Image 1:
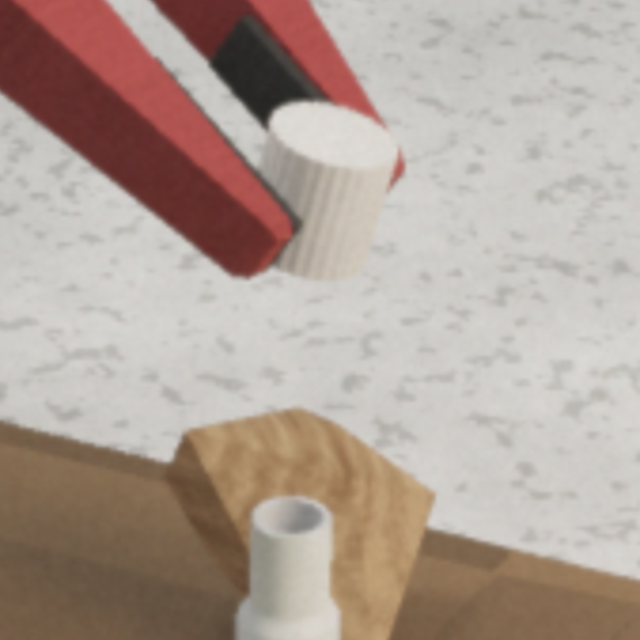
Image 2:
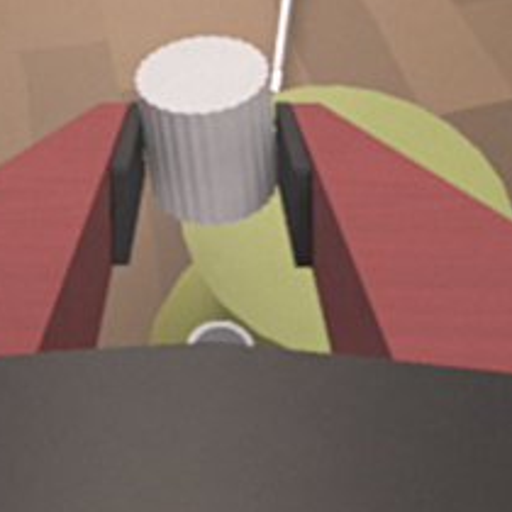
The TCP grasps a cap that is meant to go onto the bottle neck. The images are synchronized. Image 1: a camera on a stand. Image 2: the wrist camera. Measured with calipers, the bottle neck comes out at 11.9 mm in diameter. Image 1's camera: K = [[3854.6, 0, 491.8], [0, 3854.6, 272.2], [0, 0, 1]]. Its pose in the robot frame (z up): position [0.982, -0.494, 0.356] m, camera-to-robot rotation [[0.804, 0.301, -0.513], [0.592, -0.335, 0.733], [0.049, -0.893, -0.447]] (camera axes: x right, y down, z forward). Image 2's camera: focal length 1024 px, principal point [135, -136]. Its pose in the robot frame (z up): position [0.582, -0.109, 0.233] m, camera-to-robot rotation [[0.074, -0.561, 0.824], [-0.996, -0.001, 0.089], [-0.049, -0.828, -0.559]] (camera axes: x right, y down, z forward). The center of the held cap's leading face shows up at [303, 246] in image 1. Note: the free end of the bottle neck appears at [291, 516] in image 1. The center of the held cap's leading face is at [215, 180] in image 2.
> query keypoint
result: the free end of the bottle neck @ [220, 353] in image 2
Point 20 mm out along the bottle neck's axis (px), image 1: [295, 397]
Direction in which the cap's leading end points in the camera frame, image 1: [-0.26, 0.85, 0.47]
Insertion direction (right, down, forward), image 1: [-0.05, 0.89, 0.45]
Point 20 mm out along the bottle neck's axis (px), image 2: [220, 281]
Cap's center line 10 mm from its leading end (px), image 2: [207, 123]
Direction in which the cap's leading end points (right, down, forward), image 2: [0.13, 0.92, 0.38]
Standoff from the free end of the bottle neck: 44.1 mm
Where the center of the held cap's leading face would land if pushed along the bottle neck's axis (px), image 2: [216, 352]
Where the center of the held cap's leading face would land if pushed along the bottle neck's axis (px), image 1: [295, 515]

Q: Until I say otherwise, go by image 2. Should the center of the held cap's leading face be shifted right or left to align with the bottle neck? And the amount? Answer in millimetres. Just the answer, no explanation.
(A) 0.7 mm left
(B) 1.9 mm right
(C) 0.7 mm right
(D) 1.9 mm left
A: C

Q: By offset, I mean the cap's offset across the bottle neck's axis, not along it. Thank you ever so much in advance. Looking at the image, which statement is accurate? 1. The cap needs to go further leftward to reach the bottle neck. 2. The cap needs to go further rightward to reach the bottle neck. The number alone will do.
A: 2

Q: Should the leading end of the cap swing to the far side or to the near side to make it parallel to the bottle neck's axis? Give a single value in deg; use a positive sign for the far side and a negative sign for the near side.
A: 11

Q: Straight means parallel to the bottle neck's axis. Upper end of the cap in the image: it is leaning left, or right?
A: left

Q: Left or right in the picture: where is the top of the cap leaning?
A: Left

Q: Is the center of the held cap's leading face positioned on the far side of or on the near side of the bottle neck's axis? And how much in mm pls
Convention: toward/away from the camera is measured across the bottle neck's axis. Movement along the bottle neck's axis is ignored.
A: 0.1 mm to the far side
